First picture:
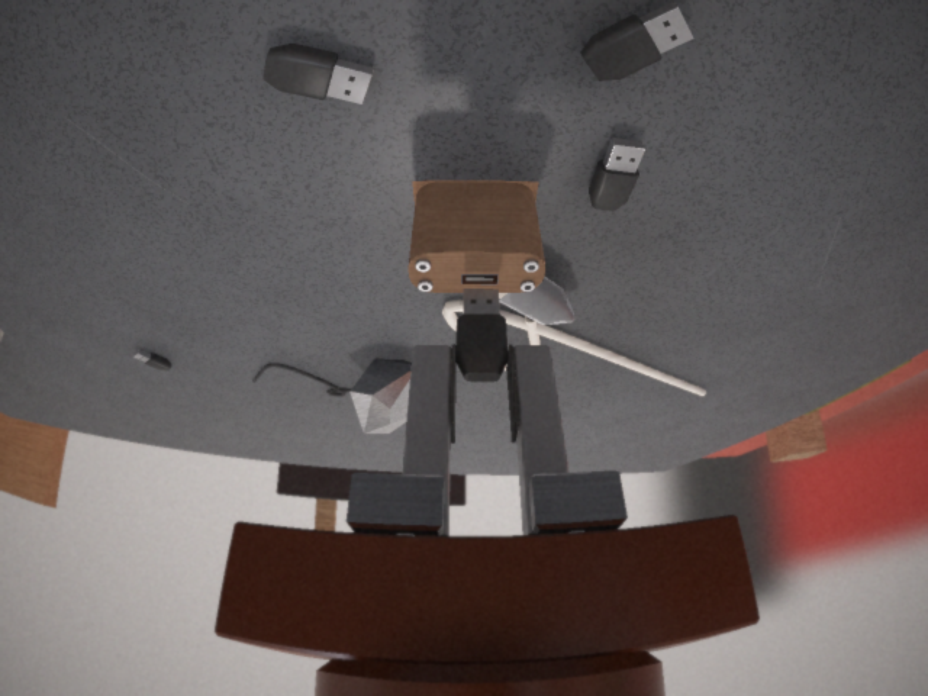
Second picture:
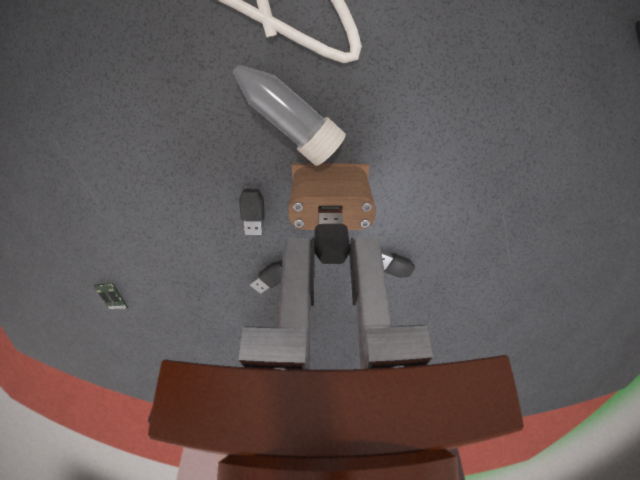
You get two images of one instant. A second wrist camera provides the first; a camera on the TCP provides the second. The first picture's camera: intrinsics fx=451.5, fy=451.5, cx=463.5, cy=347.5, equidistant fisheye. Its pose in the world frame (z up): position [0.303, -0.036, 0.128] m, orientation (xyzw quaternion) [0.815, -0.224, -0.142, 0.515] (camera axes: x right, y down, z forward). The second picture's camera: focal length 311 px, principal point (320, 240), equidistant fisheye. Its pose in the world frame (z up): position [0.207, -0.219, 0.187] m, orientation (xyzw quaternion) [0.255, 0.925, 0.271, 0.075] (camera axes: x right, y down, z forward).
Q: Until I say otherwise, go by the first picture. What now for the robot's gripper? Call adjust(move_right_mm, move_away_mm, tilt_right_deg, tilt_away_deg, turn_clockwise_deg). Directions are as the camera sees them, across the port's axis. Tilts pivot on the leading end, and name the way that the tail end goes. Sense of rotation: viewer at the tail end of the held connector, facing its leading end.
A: adjust(-0.2, 0.0, 0, 1, 0)
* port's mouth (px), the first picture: (479, 279)
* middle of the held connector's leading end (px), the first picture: (480, 292)
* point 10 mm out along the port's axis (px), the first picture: (480, 302)
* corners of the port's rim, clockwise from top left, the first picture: (461, 274), (498, 274), (497, 283), (461, 283)
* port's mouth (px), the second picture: (330, 209)
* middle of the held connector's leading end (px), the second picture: (330, 216)
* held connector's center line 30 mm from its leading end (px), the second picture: (332, 255)
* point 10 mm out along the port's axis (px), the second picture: (330, 220)
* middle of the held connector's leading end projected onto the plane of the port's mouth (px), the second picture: (330, 209)
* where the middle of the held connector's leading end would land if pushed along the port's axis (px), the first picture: (480, 279)

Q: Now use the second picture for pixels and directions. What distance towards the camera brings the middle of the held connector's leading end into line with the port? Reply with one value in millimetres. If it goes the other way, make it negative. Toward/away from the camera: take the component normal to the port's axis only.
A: 0.0

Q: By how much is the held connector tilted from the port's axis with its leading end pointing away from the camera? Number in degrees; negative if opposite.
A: -1
